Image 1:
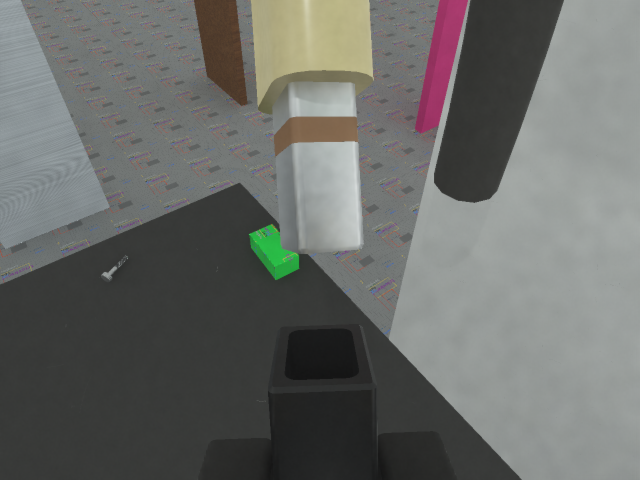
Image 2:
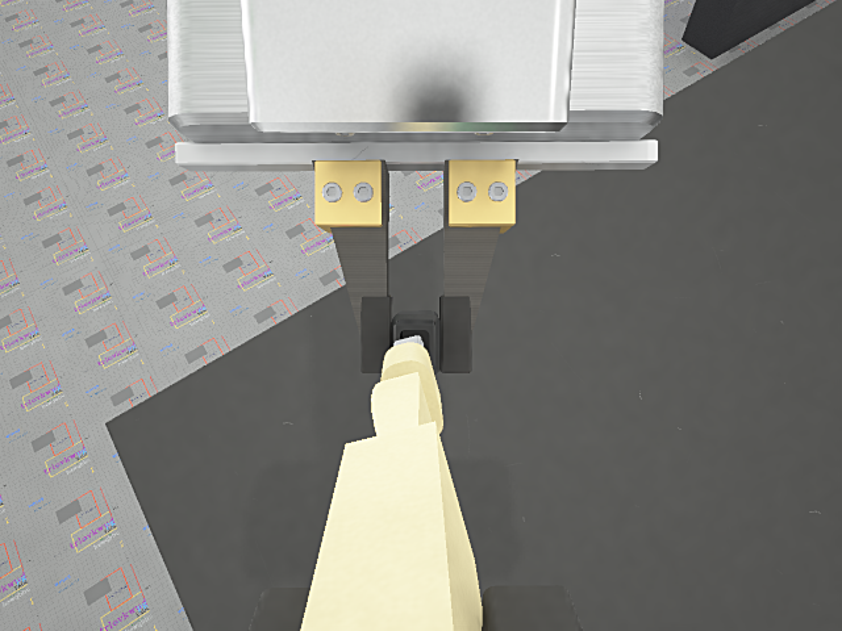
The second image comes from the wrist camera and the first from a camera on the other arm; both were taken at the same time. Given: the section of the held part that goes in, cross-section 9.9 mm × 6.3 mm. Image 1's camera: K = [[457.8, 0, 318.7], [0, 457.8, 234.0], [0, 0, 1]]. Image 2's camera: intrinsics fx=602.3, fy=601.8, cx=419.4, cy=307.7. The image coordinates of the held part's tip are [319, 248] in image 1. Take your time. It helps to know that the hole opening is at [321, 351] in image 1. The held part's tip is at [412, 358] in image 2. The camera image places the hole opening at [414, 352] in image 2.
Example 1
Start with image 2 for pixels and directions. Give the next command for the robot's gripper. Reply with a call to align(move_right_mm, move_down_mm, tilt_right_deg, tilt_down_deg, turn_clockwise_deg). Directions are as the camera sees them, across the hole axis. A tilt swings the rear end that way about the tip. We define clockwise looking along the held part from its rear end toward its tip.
align(0.2, -0.1, -1, -11, 15)
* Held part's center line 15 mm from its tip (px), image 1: [310, 96]
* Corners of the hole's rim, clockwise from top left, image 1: [289, 330], [351, 327], [360, 377], [283, 380]
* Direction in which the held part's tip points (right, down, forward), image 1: [0.06, 1.00, 0.04]
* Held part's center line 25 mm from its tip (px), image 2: [412, 400]
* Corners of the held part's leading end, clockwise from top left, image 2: [394, 342], [419, 335], [430, 373], [405, 380]
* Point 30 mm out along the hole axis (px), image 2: [411, 369]
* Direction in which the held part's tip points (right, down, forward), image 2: [-0.01, -0.23, 0.97]
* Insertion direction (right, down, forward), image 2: [0.01, -0.04, 1.00]
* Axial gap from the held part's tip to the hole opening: 11 mm
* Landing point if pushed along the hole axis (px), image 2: [413, 352]
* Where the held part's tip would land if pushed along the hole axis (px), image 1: [323, 350]
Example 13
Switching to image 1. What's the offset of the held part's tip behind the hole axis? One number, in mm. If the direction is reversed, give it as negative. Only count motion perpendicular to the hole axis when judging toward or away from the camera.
0
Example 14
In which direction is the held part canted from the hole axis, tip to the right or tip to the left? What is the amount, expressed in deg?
Right, 1°
